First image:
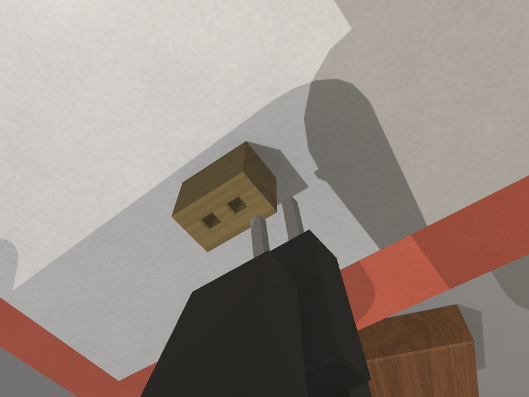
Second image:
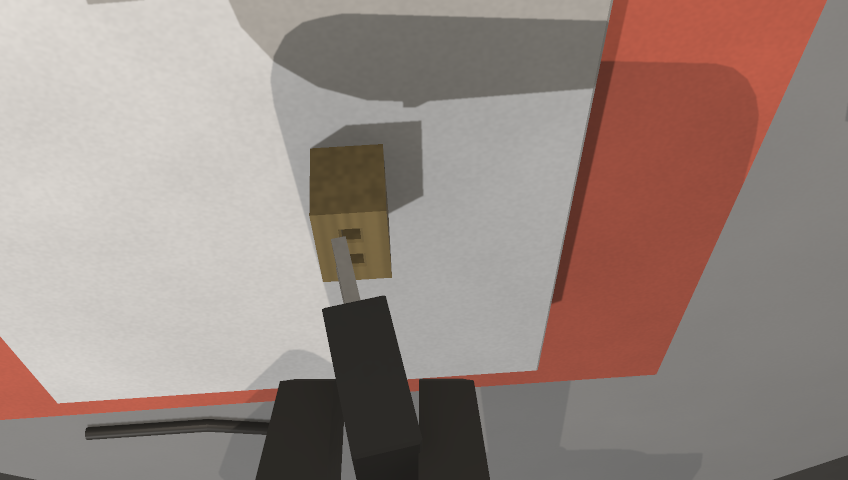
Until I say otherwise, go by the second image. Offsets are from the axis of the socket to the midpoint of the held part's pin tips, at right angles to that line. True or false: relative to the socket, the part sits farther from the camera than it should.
False

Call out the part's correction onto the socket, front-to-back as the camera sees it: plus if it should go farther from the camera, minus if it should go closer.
+10 mm

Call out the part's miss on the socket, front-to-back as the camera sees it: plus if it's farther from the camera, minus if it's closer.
-10 mm

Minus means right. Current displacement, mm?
1 mm

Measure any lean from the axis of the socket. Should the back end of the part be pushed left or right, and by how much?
Left, 10°

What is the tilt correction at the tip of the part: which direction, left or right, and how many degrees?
Right, 10°

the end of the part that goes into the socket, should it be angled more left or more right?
right
